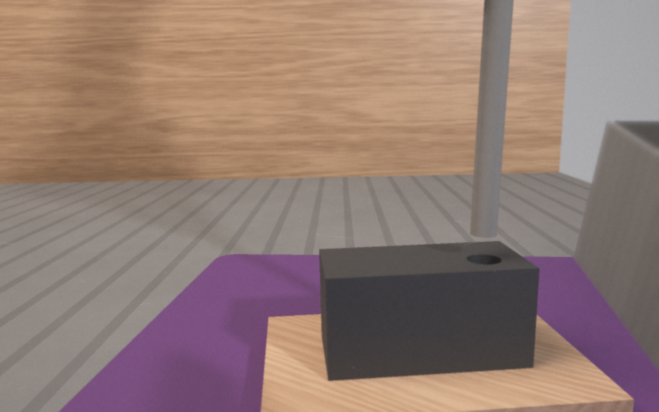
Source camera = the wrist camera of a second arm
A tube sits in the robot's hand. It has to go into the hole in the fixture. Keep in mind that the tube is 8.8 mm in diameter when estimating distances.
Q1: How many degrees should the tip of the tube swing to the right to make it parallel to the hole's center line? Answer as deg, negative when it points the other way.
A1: 1
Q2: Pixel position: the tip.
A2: (483, 234)
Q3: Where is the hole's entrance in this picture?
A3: (483, 259)
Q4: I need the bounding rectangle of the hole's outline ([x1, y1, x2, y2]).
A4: [466, 254, 501, 264]
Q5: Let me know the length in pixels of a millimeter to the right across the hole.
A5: 3.1
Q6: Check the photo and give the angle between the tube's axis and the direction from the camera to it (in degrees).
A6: 76°
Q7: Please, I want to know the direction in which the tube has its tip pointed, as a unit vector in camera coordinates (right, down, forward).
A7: [0.00, 0.98, 0.20]
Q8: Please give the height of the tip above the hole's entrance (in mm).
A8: 8.5 mm
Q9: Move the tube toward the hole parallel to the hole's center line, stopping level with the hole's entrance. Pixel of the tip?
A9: (482, 258)
